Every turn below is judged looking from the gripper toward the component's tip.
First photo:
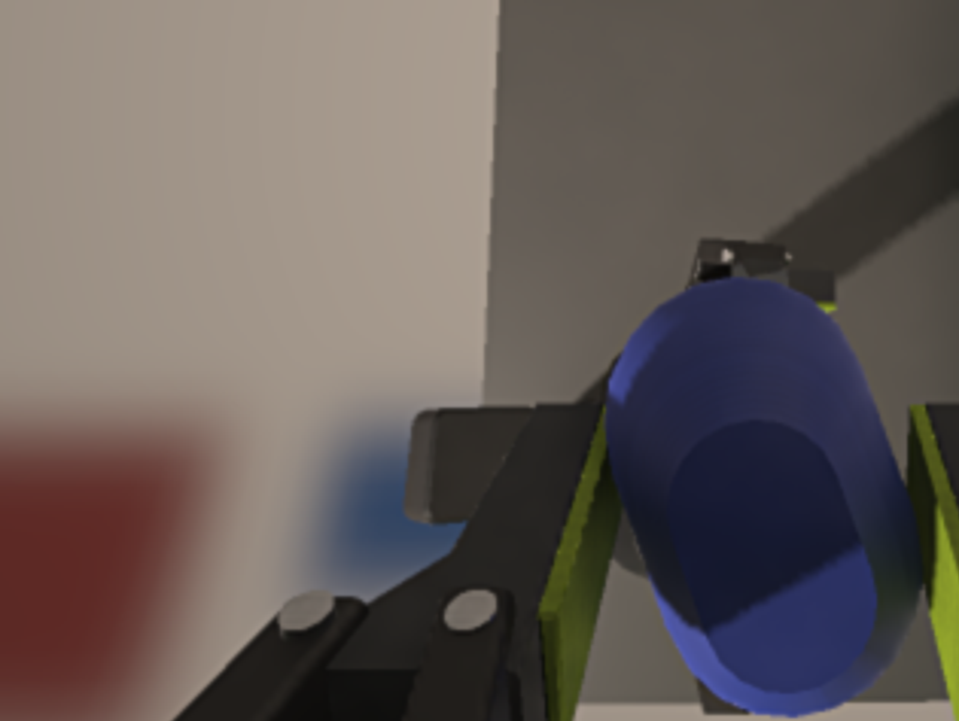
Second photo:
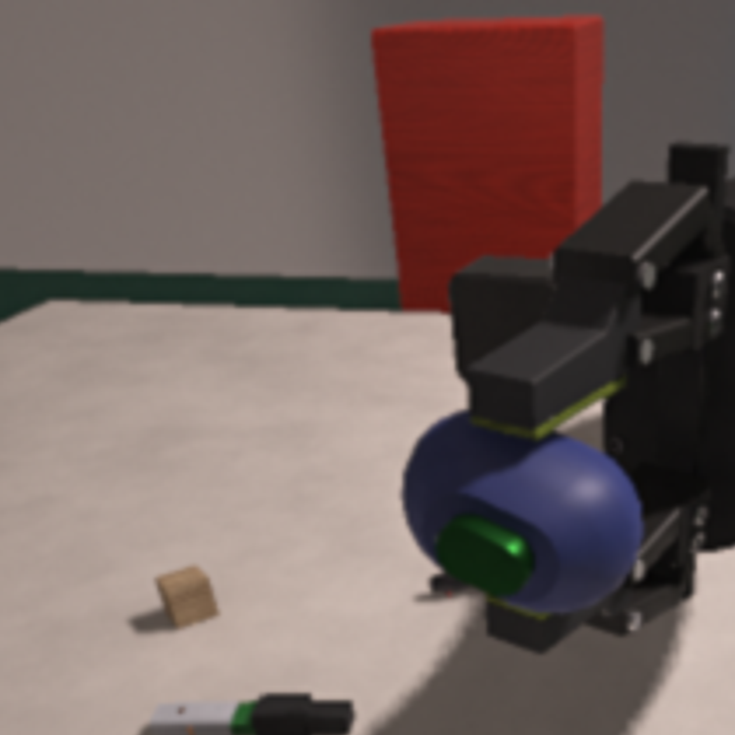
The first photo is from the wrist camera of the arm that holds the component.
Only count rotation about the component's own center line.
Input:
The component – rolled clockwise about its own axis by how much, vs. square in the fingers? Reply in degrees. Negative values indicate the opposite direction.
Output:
-20
